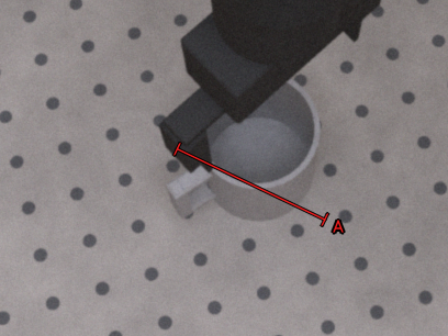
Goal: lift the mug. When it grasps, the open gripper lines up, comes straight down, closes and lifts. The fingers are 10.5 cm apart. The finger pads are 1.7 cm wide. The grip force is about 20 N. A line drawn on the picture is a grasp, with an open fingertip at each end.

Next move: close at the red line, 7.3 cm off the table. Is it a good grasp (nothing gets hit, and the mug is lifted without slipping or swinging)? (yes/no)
yes
